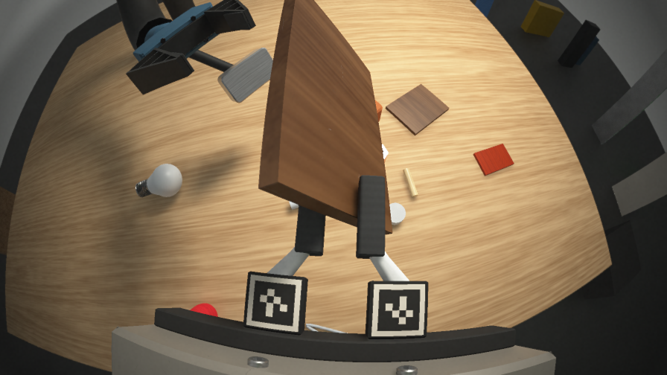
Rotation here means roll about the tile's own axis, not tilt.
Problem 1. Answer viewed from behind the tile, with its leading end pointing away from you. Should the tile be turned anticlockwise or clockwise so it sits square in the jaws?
Clockwise

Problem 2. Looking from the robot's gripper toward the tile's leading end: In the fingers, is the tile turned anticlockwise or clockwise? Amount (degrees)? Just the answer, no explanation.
31° anticlockwise
